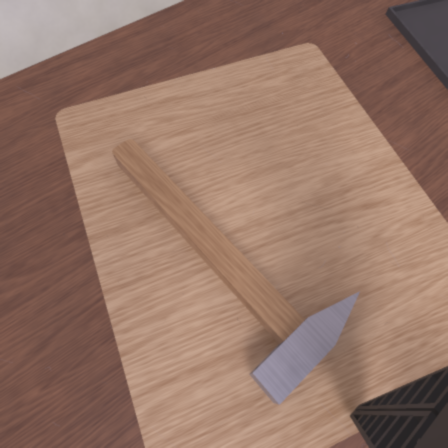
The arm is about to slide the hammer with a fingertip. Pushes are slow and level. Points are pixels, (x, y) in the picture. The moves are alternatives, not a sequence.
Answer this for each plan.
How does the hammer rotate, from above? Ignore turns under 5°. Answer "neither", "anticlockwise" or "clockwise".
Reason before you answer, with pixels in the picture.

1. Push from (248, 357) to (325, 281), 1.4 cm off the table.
Center of mass: (287, 331)
Looking along the push, its line passes 0.7 cm left of the center of mass.
Pushing on the left turns it clockwise.
Answer: clockwise

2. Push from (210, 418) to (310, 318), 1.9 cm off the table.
Center of mass: (287, 331)
Looking along the push, its line passes 0.5 cm right of the center of mass.
Pushing on the right turns it counterclockwise.
Answer: anticlockwise

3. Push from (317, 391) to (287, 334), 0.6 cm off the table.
Center of mass: (287, 331)
Looking along the push, its line passes 0.1 cm right of the center of mass.
That leaves almost no lever to turn it.
Answer: neither

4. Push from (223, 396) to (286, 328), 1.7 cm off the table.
Center of mass: (287, 331)
Looking along the push, its line passes 0.2 cm left of the center of mass.
That leaves almost no lever to turn it.
Answer: neither

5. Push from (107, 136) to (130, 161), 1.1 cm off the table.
Center of mass: (287, 331)
The line of the push goes through the center of mass.
That leaves almost no lever to turn it.
Answer: neither
